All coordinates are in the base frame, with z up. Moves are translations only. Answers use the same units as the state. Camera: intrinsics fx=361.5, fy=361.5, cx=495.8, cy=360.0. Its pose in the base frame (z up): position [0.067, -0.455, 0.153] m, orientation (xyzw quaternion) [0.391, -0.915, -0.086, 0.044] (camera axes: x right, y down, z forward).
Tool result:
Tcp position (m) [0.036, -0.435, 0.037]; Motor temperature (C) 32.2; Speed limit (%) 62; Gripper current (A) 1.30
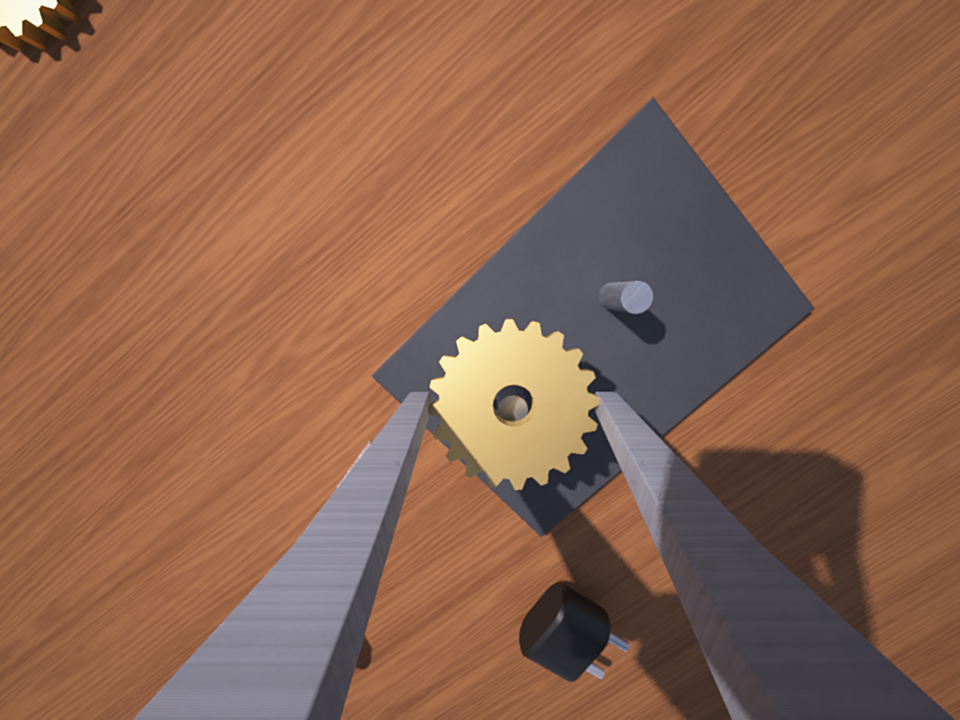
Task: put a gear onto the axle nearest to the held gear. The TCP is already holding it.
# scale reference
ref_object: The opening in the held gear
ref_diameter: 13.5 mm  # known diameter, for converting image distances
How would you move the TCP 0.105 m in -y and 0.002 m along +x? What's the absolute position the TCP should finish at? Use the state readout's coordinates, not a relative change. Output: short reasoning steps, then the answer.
Now at [0.036, -0.435, 0.037]
Move by [0.002, -0.105, 0.000]
x: 0.036 + 0.002 = 0.038
y: -0.435 - 0.105 = -0.540
z: 0.037 + 0.000 = 0.037
So: [0.038, -0.540, 0.037]
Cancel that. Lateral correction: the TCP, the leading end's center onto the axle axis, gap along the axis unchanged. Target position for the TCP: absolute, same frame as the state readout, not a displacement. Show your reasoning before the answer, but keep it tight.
Now at [0.036, -0.435, 0.037]
Move by [-0.003, 0.003, 0.000]
x: 0.036 - 0.003 = 0.033
y: -0.435 + 0.003 = -0.432
z: 0.037 + 0.000 = 0.037
So: [0.033, -0.432, 0.037]
